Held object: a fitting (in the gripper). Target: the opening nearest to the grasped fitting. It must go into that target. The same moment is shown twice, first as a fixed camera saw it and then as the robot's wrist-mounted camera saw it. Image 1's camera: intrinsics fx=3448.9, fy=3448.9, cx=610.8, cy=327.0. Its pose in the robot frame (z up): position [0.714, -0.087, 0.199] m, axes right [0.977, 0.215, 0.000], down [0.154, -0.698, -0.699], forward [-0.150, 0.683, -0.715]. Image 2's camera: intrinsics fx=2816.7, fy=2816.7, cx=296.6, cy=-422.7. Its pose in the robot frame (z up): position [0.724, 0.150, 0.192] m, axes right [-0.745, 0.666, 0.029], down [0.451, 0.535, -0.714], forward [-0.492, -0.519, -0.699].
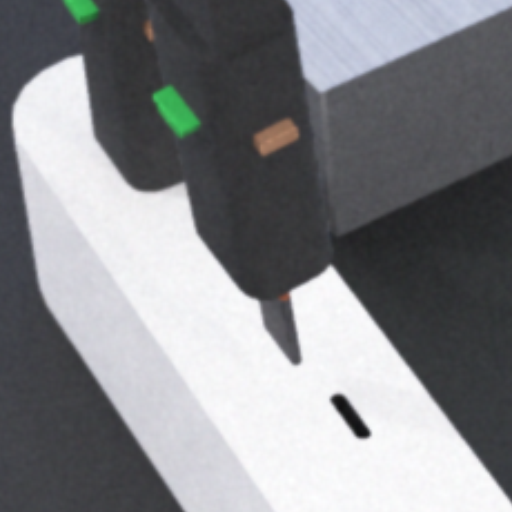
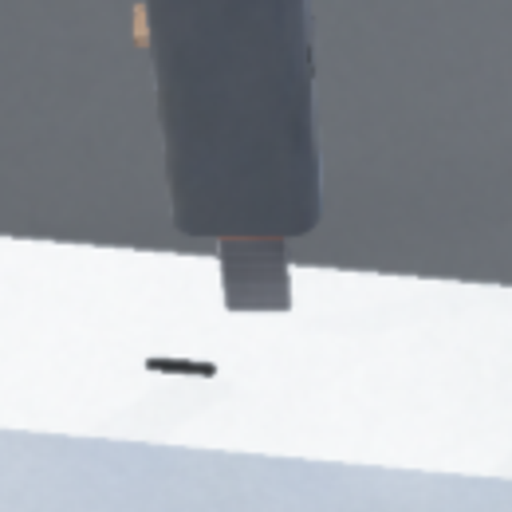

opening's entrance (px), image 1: (350, 416)
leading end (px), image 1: (283, 344)
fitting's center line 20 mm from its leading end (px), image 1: (249, 164)
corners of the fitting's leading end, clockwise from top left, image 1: (261, 325), (272, 320), (304, 363), (294, 368)
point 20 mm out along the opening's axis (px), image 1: (334, 214)
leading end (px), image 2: (258, 307)
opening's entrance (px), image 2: (181, 366)
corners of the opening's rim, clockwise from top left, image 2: (145, 354), (218, 362), (216, 378), (143, 371)
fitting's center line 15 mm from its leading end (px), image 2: (244, 163)
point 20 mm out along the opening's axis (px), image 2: (181, 203)
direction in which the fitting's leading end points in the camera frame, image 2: [0.05, 0.78, 0.62]
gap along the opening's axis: 4.3 mm
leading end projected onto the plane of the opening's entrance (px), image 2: (257, 340)
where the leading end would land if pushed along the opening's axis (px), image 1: (287, 385)
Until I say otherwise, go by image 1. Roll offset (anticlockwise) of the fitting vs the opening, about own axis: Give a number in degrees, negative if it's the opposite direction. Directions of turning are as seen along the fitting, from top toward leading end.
2.8
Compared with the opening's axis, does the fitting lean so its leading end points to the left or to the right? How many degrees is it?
3.0° right
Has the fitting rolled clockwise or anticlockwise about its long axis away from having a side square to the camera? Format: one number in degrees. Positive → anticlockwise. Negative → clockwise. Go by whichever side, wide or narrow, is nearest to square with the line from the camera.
21.6
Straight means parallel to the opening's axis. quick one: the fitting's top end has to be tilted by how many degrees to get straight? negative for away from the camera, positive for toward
-7.0°
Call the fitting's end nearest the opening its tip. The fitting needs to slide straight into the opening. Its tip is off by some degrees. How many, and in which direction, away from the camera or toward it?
7.0 degrees, away from the camera.
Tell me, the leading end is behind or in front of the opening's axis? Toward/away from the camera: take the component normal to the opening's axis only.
behind
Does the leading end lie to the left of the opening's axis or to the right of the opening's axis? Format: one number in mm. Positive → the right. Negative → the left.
-4.3
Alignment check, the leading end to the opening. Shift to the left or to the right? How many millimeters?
4.3 mm right
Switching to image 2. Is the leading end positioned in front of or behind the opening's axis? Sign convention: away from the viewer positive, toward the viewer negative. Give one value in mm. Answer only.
2.1
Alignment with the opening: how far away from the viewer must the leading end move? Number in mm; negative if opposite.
-2.1
